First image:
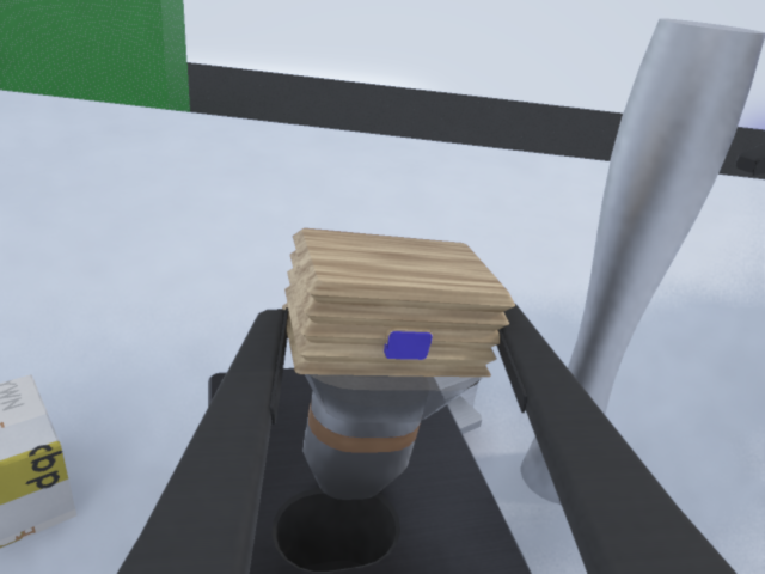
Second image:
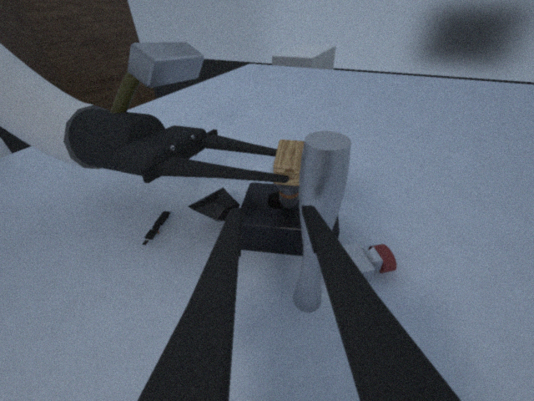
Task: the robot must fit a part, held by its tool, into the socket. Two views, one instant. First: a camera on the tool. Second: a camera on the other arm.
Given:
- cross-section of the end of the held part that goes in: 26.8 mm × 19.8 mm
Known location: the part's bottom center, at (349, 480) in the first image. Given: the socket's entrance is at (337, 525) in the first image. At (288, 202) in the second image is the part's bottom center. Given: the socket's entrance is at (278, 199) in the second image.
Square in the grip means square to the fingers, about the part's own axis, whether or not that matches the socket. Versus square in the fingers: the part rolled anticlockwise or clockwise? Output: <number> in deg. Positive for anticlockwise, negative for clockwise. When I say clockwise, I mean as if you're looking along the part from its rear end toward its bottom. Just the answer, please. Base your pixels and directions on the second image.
11.1
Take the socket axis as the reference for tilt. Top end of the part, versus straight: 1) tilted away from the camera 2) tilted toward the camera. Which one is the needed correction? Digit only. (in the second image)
1
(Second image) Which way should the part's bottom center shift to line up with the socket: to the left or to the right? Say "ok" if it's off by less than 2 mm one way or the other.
left
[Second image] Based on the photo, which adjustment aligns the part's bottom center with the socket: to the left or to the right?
left
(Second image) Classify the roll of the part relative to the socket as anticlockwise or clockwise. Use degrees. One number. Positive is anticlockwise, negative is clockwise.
0.0
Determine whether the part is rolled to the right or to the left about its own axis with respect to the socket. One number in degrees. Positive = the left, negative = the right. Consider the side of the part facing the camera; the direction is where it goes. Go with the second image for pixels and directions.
0.0
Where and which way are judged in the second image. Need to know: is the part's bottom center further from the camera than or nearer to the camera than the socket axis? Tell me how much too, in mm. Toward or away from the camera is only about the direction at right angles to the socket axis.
6.4 mm nearer
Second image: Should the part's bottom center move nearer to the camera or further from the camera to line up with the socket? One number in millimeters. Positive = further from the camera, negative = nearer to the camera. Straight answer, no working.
6.4
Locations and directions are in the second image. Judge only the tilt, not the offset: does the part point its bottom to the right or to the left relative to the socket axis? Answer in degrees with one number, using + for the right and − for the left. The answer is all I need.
-1.0
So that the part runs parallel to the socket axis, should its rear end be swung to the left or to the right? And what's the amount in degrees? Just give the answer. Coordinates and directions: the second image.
1.0° left
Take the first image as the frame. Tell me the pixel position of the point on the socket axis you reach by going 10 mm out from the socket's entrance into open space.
(339, 496)
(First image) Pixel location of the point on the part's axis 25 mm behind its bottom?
(368, 402)
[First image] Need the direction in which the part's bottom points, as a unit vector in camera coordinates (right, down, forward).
[-0.20, 0.88, 0.44]
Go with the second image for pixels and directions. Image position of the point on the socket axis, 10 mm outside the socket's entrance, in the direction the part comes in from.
(278, 192)
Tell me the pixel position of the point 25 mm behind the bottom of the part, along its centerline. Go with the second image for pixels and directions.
(289, 184)
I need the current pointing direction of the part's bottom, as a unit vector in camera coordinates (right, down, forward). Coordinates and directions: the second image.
[0.01, 0.71, 0.70]
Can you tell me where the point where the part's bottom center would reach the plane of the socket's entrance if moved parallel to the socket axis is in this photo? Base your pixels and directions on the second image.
(288, 203)
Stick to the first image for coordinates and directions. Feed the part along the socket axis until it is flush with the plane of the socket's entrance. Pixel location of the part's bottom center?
(349, 484)
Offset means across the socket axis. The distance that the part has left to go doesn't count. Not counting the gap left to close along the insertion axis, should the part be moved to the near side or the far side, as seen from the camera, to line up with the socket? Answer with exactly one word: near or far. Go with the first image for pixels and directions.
near
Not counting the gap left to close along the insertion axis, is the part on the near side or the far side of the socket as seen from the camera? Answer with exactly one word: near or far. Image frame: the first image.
far
